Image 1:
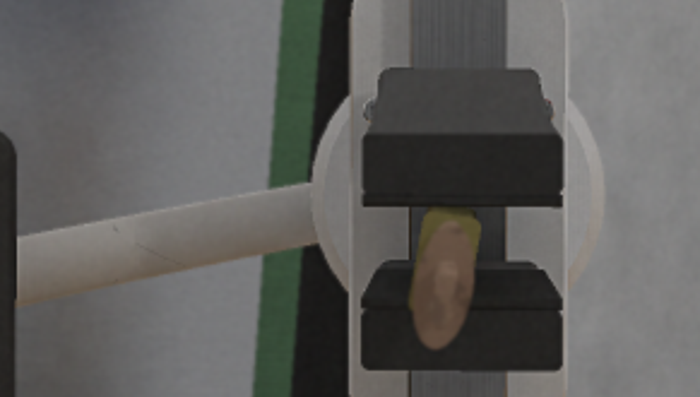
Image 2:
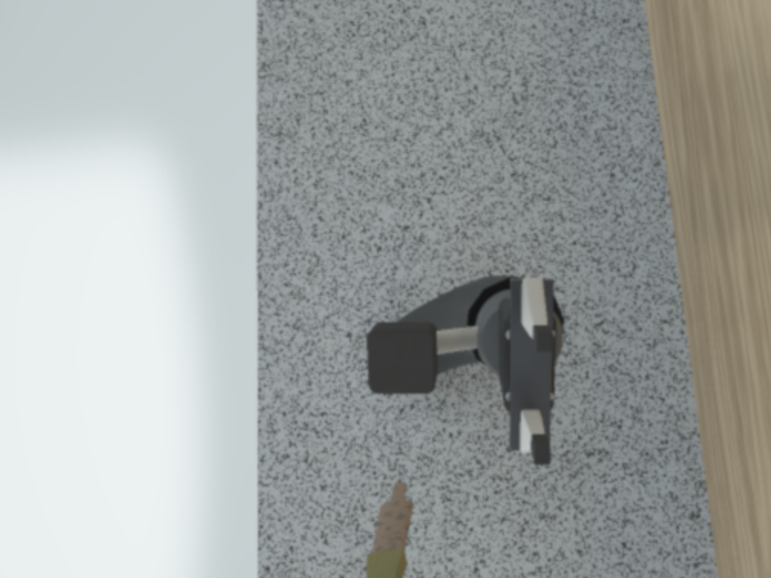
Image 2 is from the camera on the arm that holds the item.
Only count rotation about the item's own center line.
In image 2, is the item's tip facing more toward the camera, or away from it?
away
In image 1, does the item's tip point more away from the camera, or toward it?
toward
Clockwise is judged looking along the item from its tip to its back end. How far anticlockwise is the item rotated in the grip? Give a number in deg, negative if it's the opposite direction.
-10
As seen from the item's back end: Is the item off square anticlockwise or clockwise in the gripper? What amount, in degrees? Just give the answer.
anticlockwise, 10°
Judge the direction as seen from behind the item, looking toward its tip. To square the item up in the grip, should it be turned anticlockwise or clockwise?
clockwise
